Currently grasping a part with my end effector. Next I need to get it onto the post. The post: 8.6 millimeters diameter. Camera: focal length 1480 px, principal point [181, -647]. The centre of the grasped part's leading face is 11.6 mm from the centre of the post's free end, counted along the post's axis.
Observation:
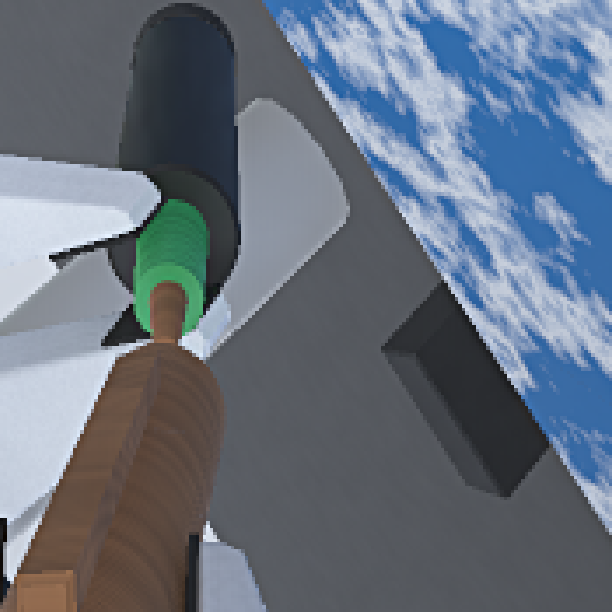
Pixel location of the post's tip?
[165, 351]
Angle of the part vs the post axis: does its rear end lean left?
Yes
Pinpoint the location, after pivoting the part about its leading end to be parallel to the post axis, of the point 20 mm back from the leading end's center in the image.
[153, 553]
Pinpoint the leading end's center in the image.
[162, 415]
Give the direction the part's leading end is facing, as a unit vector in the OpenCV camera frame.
[0.11, 0.32, 0.94]
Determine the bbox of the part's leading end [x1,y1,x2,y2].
[99, 341, 226, 492]
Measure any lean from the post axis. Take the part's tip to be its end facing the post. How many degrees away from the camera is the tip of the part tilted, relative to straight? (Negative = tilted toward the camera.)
10°
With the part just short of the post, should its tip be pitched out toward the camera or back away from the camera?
Out toward the camera
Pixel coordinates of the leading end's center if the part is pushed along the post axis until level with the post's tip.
[166, 352]
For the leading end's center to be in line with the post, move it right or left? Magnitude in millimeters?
0 mm
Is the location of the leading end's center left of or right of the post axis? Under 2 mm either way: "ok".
ok
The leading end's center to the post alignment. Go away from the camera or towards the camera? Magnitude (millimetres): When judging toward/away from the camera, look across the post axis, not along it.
0 mm
